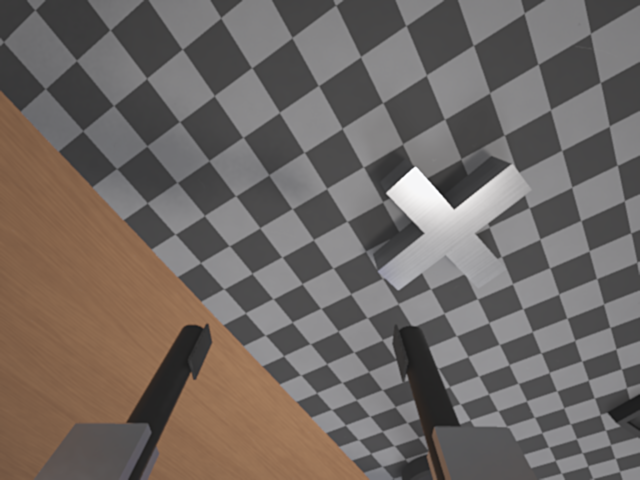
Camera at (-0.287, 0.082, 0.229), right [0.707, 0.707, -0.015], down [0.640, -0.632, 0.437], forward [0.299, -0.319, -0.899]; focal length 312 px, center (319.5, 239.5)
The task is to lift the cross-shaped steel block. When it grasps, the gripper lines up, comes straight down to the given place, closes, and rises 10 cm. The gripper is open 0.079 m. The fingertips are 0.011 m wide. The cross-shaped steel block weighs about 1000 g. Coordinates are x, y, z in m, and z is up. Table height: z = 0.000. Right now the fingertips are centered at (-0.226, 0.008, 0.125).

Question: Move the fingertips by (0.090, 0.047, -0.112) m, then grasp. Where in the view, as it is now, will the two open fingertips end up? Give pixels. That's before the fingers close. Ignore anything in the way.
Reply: (384, 263) and (484, 264)

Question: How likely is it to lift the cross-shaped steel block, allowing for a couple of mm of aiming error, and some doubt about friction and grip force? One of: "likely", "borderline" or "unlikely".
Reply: unlikely
